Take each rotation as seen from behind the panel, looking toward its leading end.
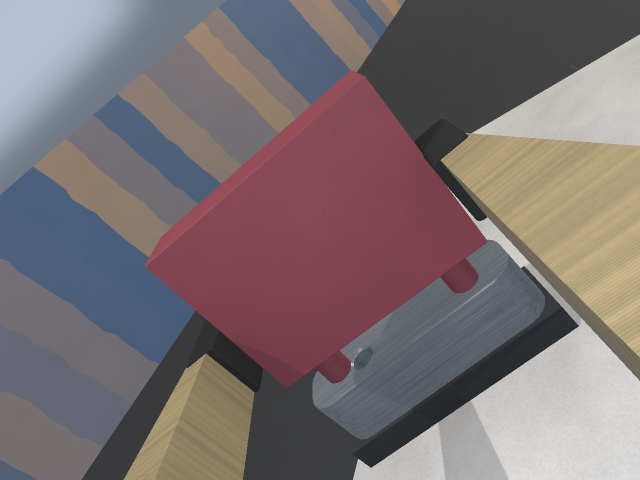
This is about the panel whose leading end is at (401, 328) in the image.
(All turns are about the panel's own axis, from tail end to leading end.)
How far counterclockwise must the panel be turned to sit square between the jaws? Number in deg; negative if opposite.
-3
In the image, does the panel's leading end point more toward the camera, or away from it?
away
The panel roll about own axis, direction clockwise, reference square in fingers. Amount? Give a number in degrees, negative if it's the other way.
-3
